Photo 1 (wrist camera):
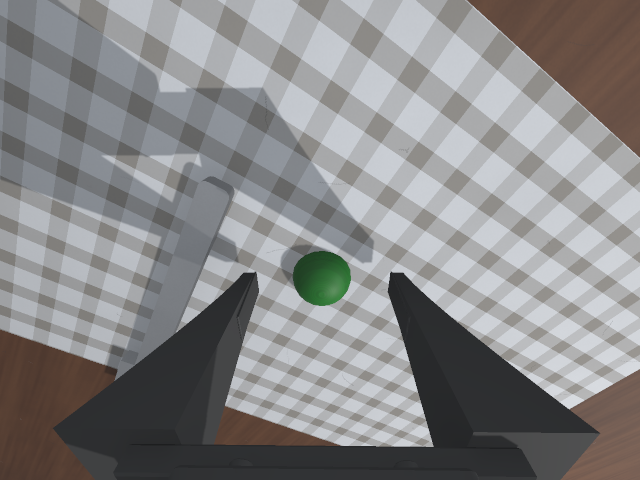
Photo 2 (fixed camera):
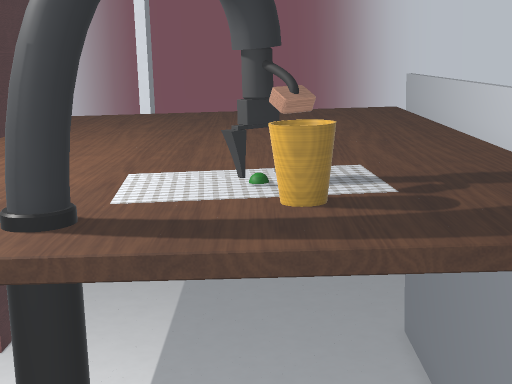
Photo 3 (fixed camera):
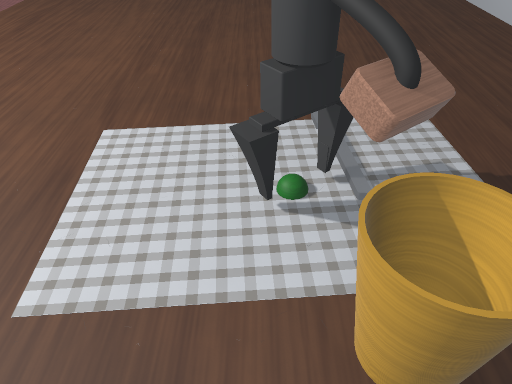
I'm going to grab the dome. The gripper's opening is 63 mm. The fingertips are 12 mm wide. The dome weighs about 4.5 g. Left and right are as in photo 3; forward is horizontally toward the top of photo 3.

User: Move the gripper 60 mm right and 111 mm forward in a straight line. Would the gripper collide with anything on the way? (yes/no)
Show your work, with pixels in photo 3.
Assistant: Path of the gripper's tip: (295, 182) to (339, 122)
Height above the table: 12 mm to 12 mm
After 27 mm, a finger hits the dome at (284, 182).
Answer: yes
